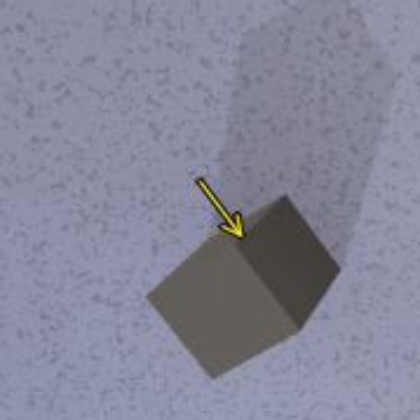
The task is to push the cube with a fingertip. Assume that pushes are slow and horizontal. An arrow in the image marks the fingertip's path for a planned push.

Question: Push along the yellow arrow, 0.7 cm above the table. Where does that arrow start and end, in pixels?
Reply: From [199, 180] to [241, 235]

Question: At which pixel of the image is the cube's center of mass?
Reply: [251, 282]

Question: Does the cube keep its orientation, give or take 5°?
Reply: Yes
